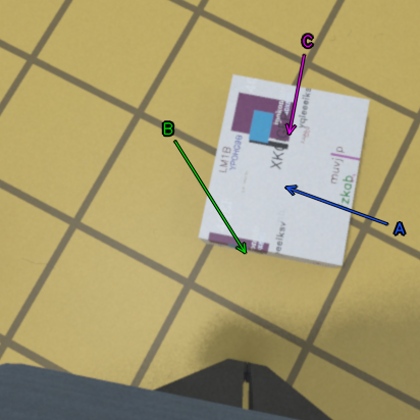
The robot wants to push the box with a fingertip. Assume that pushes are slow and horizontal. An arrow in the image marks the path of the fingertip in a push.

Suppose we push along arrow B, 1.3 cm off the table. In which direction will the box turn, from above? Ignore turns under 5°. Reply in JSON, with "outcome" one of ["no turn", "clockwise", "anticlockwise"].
{"outcome": "anticlockwise"}
